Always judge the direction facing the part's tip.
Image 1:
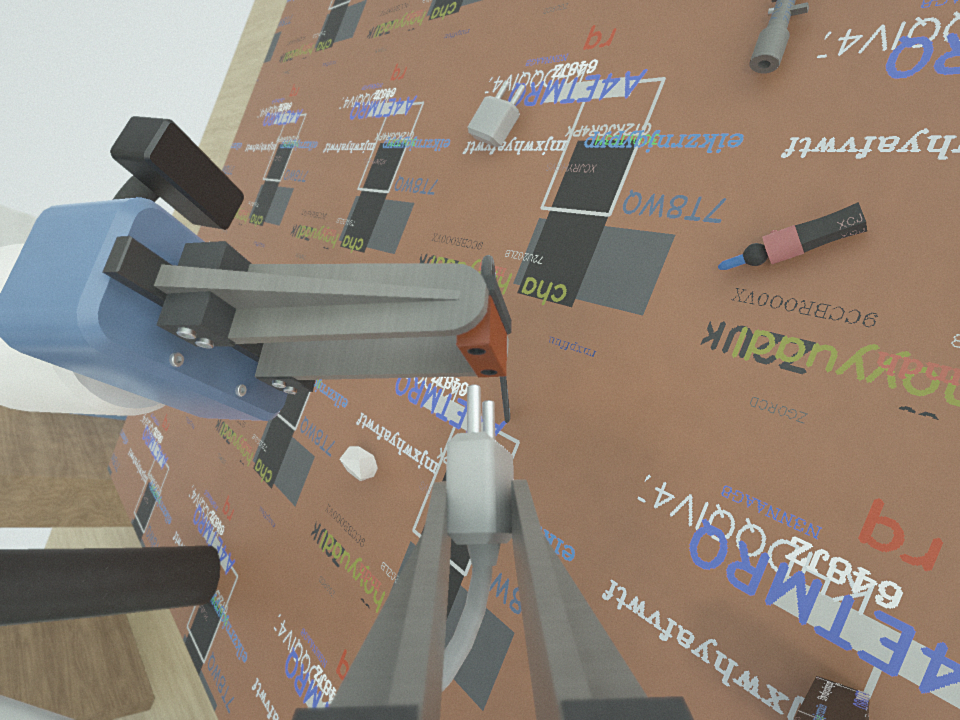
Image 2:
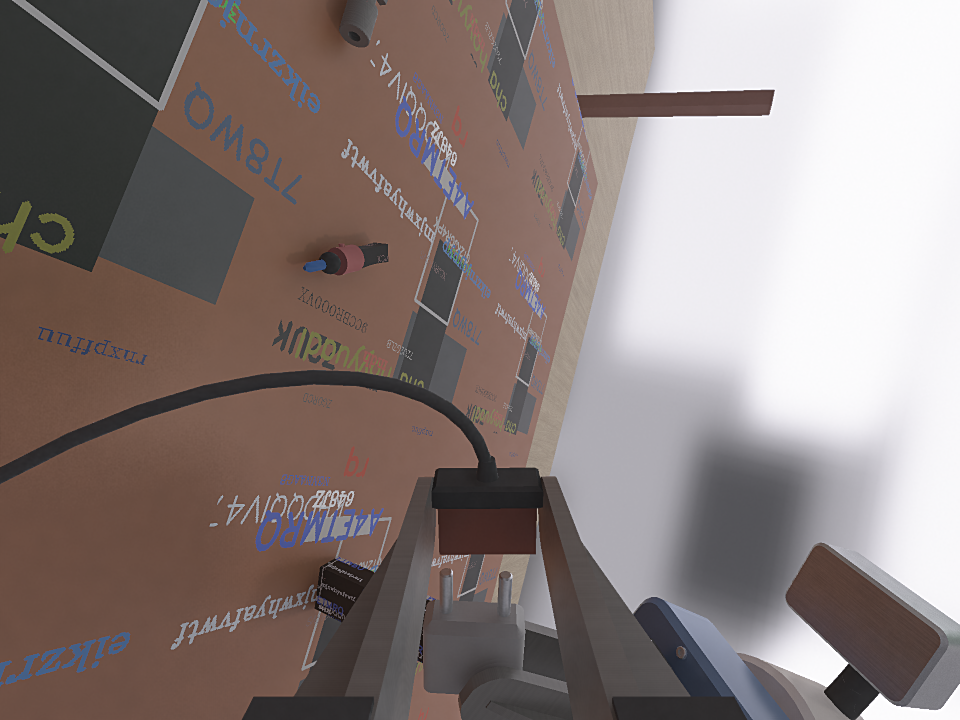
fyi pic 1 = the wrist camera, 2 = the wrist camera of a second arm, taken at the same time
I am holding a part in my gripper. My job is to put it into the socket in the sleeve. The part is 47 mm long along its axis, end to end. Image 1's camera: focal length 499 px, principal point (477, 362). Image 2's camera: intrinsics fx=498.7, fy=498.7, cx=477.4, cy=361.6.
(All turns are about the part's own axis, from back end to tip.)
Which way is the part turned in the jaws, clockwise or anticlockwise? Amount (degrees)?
Clockwise, 15 deg
